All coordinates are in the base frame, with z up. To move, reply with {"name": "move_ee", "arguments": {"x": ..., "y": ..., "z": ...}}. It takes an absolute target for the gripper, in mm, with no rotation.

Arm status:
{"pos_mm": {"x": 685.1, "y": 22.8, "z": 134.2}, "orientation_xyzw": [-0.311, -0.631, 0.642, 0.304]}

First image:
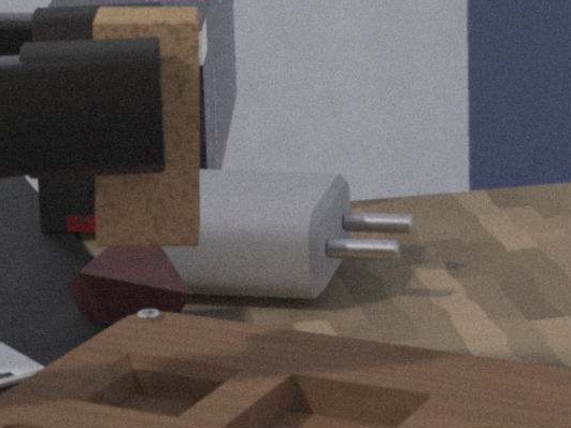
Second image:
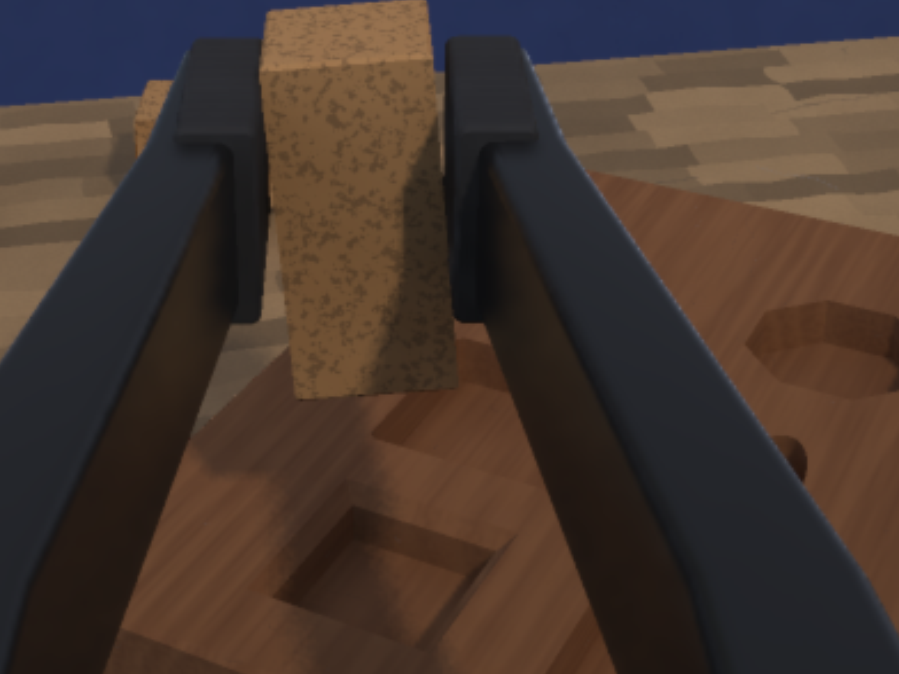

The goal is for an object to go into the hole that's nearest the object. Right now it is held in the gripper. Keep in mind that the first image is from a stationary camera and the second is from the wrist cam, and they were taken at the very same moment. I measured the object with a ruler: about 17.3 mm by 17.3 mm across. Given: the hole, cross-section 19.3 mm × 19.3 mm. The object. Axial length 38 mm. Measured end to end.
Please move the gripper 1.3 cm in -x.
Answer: {"name": "move_ee", "arguments": {"x": 672.1, "y": 22.8, "z": 134.2}}

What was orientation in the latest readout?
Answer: [-0.311, -0.631, 0.642, 0.304]
